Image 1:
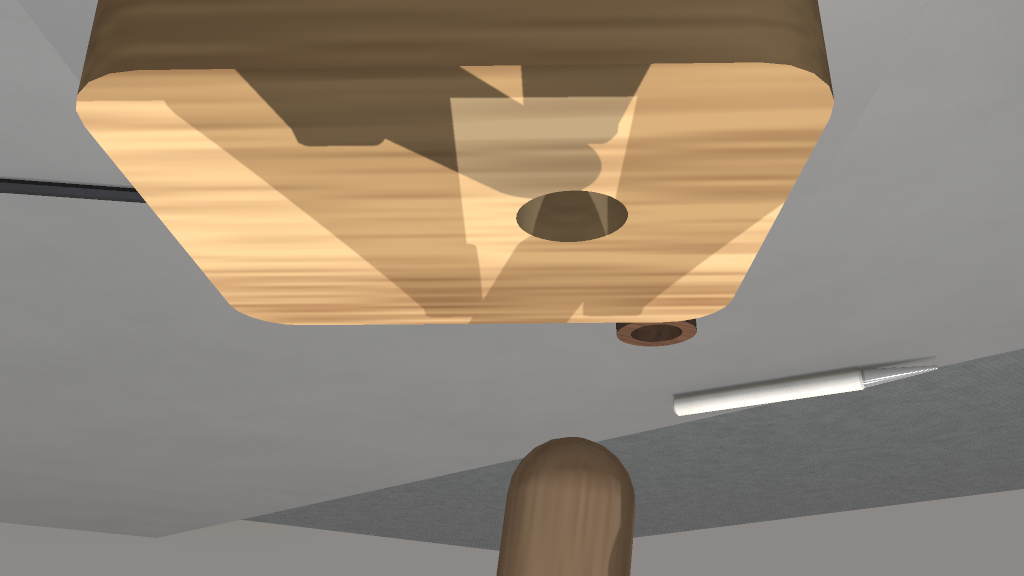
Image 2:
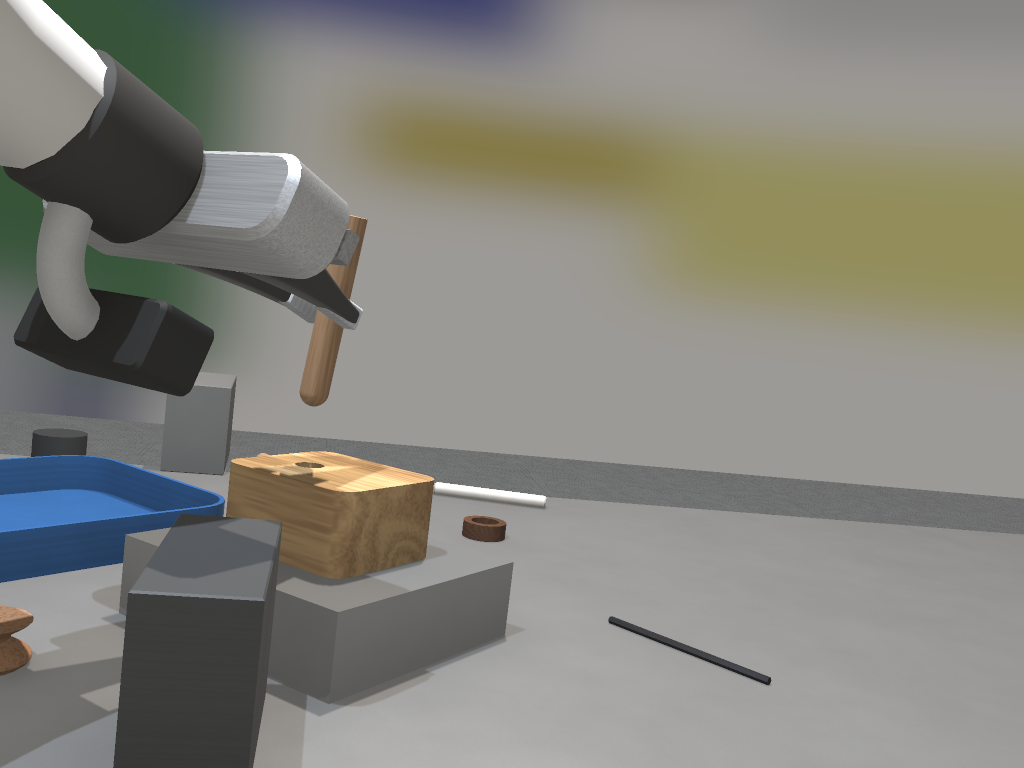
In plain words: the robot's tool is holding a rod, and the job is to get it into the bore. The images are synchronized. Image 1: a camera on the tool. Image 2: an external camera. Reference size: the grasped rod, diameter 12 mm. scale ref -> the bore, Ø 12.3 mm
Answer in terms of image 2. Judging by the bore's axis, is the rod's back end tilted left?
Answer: no

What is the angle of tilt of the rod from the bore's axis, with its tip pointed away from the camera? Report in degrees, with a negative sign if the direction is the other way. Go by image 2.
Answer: 4

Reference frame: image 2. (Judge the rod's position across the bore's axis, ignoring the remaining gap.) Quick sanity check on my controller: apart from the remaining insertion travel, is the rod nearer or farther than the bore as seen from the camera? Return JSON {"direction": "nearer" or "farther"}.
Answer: {"direction": "nearer"}

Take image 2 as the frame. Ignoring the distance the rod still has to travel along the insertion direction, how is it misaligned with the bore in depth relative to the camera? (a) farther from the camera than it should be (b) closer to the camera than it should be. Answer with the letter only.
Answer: b
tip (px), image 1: (577, 439)
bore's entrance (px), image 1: (571, 217)
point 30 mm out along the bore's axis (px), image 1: (580, 493)
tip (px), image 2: (311, 405)
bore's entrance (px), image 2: (309, 465)
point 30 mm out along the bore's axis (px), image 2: (316, 394)
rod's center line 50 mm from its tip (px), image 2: (337, 288)
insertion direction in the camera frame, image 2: [-0.12, 0.99, 0.09]
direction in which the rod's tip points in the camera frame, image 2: [-0.24, 0.96, 0.14]
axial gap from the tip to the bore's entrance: 25 mm
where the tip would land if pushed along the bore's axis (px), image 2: (305, 465)
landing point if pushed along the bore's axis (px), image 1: (570, 205)
